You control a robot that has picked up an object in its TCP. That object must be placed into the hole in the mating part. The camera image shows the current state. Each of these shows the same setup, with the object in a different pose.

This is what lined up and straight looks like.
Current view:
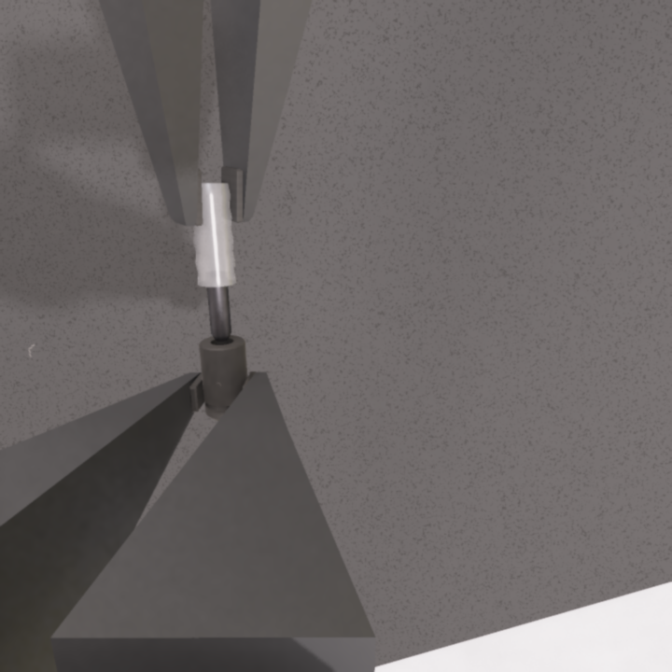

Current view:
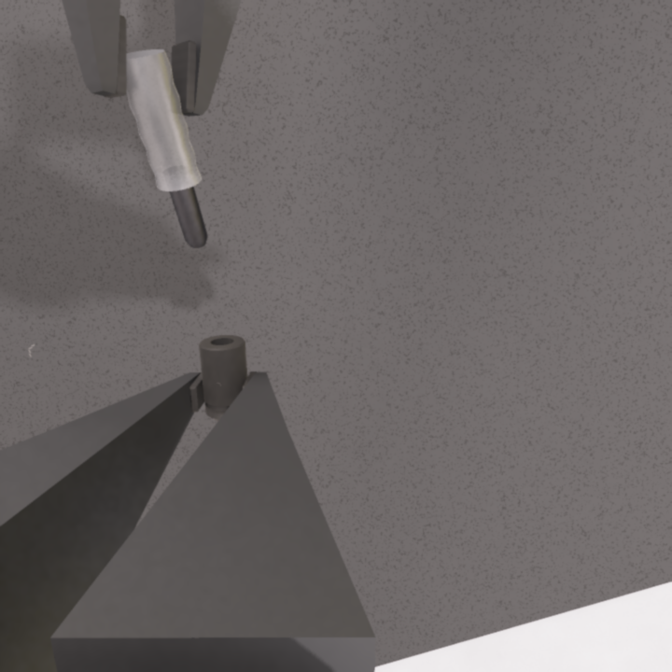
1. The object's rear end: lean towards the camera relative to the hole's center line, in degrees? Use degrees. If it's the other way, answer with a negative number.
19
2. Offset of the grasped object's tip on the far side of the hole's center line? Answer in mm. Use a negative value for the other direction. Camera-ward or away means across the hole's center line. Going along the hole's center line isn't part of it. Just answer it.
-6
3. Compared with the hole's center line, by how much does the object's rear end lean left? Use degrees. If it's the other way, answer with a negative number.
10
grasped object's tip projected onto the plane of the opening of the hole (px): (208, 349)
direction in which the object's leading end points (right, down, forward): [0.09, 0.77, 0.63]

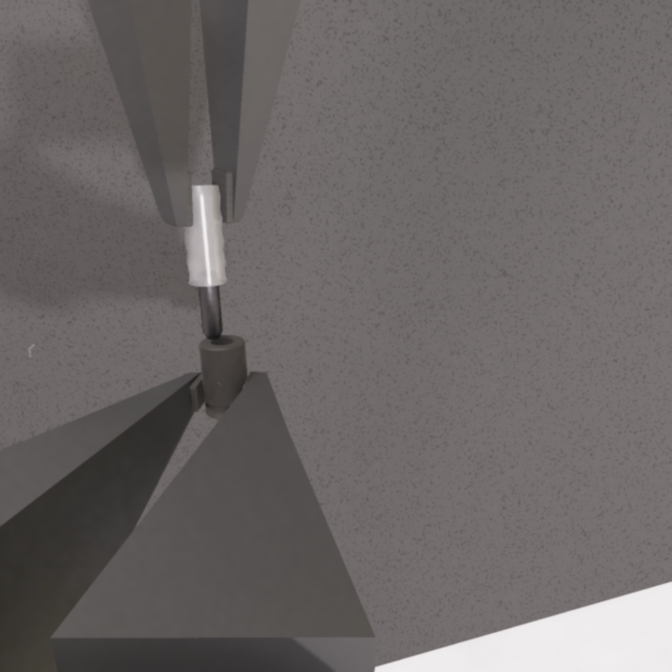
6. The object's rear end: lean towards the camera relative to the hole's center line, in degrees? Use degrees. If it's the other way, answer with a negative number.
0
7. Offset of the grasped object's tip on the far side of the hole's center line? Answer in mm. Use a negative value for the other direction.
4
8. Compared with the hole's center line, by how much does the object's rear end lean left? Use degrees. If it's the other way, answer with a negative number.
0
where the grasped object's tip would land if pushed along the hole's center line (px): (213, 338)
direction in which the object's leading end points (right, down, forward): [0.01, 0.95, 0.32]

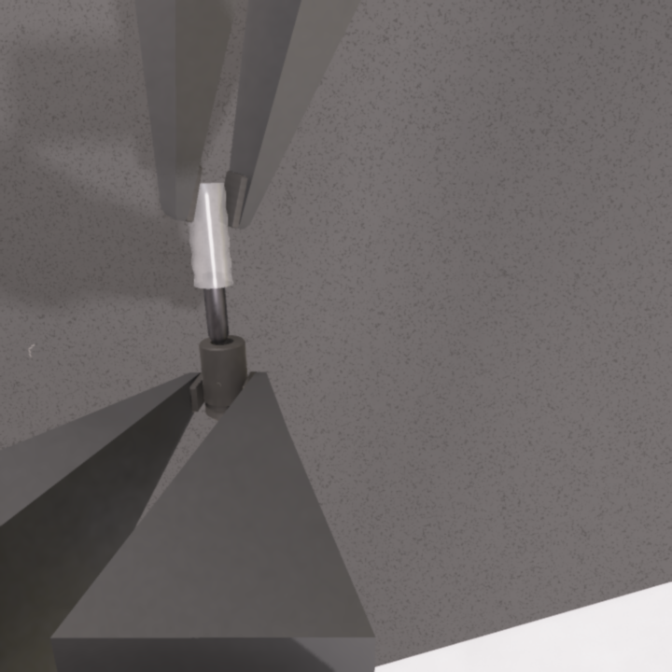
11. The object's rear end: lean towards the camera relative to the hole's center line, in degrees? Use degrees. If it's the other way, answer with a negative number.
0
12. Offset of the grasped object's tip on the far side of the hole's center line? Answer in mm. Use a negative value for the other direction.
-1
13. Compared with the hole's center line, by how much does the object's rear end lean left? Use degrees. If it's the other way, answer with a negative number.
0
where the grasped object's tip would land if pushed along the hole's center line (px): (219, 343)
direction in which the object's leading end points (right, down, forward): [0.01, 0.95, 0.32]

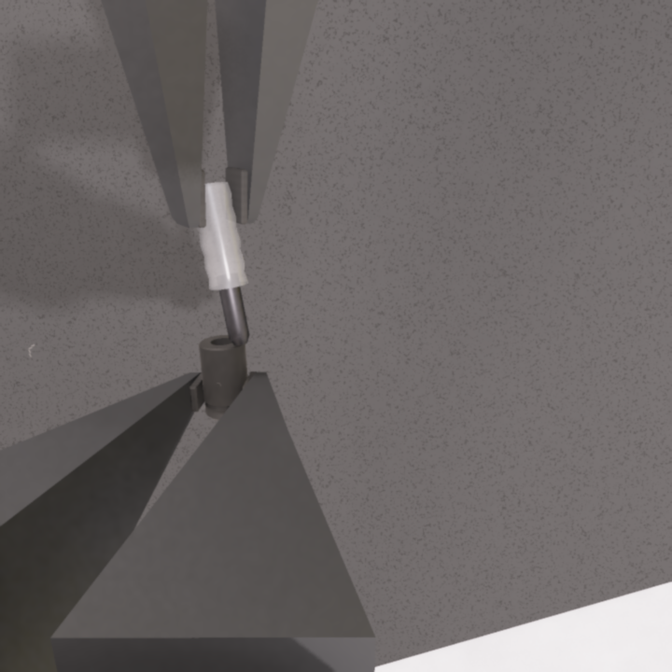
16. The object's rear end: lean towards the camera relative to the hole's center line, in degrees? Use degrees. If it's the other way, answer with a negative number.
-5
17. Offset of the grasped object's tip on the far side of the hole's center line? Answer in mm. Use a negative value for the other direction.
-6
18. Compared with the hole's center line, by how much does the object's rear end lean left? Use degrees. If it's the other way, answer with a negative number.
7
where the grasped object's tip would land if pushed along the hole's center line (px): (240, 346)
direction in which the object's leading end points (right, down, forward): [0.14, 0.95, 0.26]
